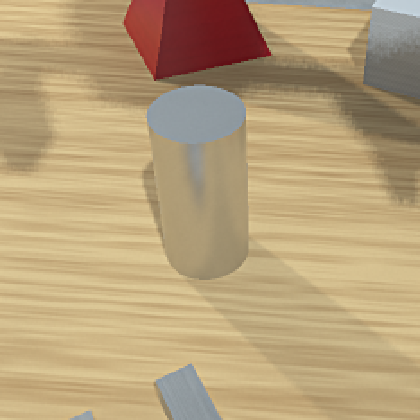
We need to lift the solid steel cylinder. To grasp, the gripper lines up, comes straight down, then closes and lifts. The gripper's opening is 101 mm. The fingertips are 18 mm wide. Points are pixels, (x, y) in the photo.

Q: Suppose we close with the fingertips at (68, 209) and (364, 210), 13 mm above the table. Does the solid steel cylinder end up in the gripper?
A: Yes.
